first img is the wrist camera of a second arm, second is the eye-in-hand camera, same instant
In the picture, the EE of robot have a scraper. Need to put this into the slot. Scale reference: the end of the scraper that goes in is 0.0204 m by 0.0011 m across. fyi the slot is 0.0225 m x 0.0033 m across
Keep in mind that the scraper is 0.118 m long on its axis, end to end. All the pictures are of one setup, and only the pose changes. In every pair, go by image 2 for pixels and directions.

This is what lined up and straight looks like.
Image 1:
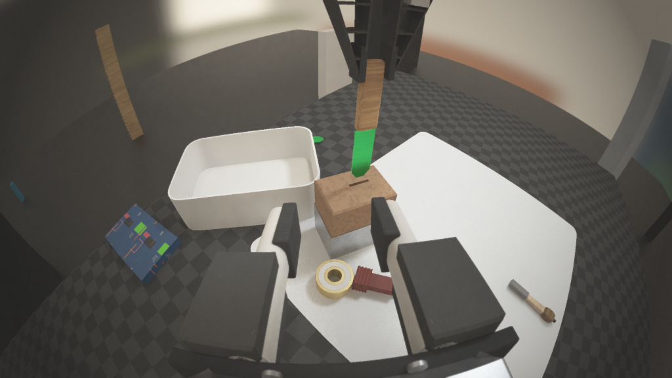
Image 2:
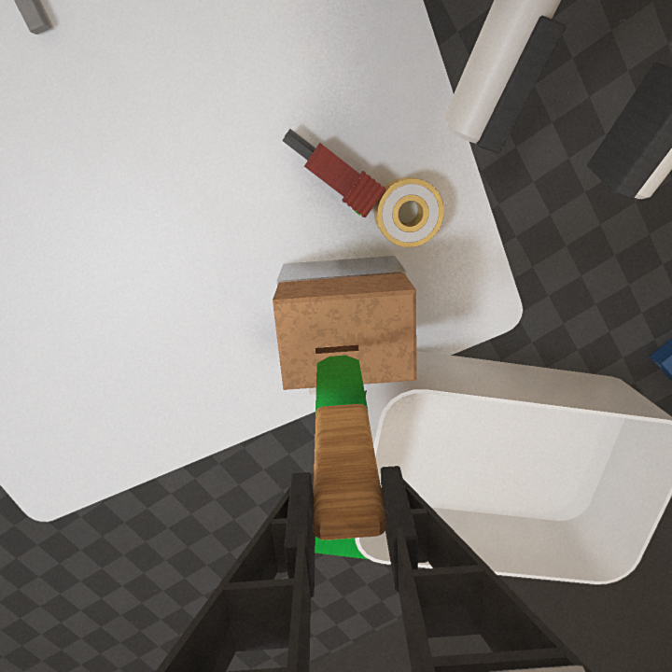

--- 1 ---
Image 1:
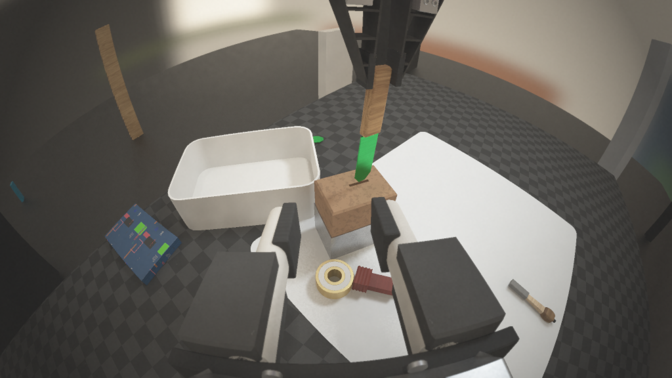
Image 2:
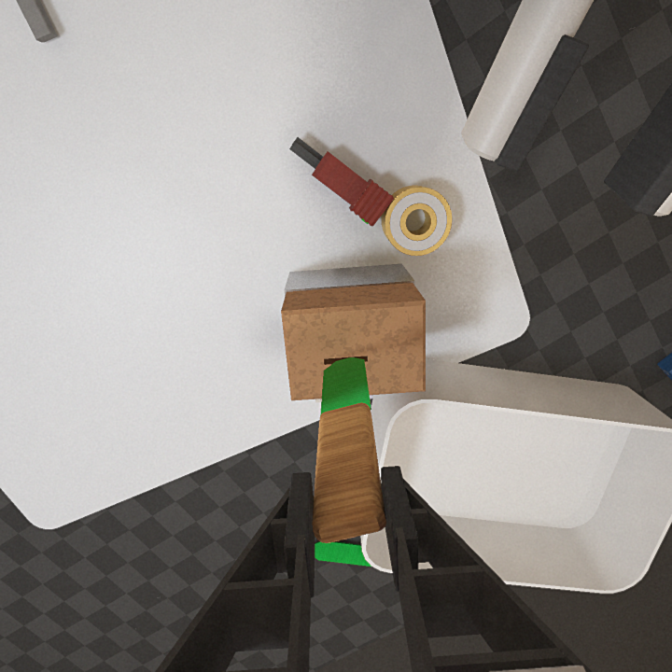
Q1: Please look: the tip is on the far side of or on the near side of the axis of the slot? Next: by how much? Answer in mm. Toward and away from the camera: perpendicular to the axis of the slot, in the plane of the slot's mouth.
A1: Near side, 2.8 mm
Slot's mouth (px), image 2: (345, 360)
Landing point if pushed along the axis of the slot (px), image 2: (343, 355)
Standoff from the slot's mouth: 5.4 mm
